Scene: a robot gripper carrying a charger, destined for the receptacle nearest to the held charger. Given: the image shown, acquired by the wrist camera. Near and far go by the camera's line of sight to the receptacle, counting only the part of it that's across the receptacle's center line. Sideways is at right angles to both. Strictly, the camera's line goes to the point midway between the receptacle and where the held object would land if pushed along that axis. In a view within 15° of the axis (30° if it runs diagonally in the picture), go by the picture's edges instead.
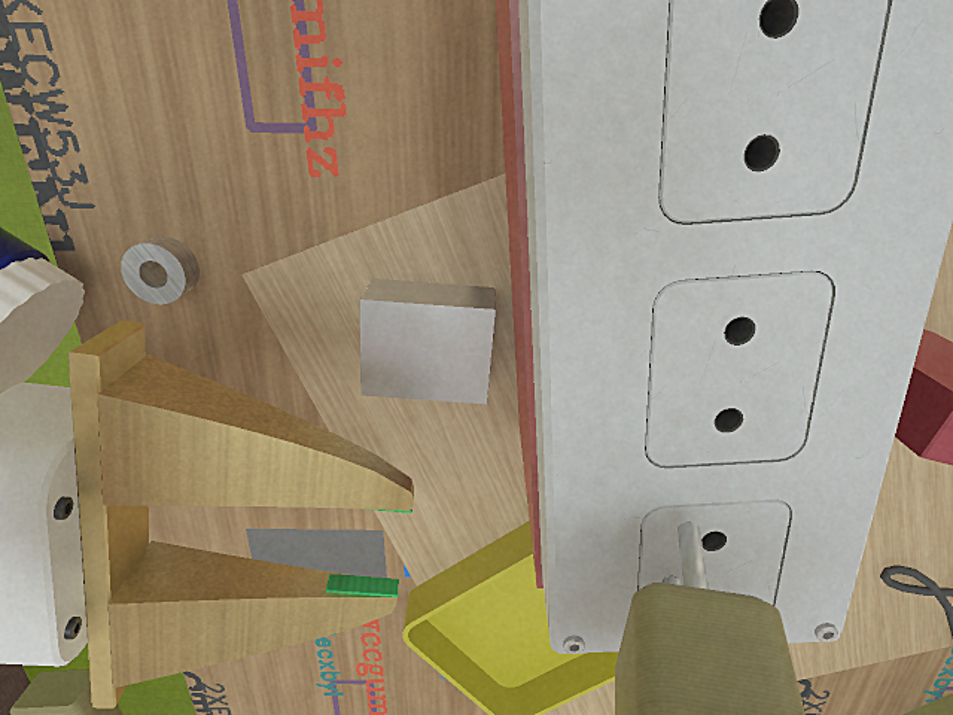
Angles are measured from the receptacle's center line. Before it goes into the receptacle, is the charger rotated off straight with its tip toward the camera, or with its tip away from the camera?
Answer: It's rotated with its tip toward the camera.
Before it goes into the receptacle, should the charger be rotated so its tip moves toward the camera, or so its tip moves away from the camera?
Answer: It should be rotated so its tip moves away from the camera.
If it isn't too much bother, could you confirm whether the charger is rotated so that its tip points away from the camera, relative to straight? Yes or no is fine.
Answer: No
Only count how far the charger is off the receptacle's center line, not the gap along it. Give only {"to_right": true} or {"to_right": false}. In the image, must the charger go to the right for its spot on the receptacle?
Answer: {"to_right": true}
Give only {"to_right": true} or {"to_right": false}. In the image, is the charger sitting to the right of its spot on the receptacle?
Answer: {"to_right": false}
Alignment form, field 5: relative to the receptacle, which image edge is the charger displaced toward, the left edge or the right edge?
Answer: Left edge
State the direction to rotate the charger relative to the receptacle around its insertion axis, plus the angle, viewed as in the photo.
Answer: counterclockwise, 4°
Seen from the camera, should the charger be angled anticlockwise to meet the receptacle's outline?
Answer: Yes
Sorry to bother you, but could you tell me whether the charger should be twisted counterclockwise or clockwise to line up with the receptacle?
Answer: Counterclockwise
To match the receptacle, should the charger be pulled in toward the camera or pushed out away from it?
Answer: Pushed out
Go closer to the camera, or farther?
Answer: Farther.
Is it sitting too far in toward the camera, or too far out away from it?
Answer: Too far in toward the camera
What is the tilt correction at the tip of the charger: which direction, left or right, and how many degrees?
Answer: Left, 15°
